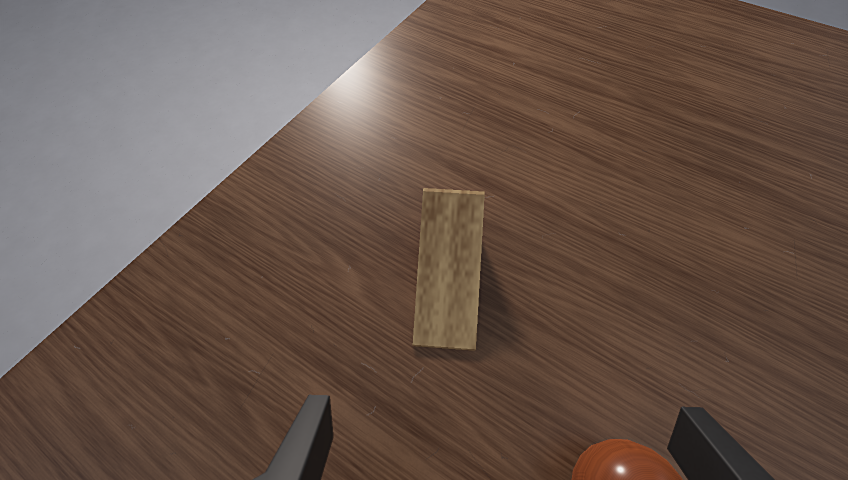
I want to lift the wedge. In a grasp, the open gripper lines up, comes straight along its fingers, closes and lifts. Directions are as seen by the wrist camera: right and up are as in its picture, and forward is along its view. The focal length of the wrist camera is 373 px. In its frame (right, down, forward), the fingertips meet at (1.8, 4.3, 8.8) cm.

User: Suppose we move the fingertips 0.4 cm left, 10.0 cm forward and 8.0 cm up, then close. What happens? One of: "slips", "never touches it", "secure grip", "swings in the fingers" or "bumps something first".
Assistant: never touches it

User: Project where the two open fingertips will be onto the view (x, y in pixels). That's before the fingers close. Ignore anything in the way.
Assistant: (372, 163) and (531, 167)

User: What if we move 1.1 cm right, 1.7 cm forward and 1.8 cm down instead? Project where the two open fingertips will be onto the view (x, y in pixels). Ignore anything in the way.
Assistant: (384, 452) and (671, 462)

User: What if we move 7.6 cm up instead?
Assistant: (331, 96) and (673, 102)

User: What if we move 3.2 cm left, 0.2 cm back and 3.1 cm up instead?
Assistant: (191, 288) and (540, 297)

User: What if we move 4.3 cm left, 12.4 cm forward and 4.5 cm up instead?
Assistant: (309, 234) and (450, 237)

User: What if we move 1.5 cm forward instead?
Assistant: (345, 391) and (636, 400)

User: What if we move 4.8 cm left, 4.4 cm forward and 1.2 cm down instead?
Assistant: (225, 393) and (452, 400)
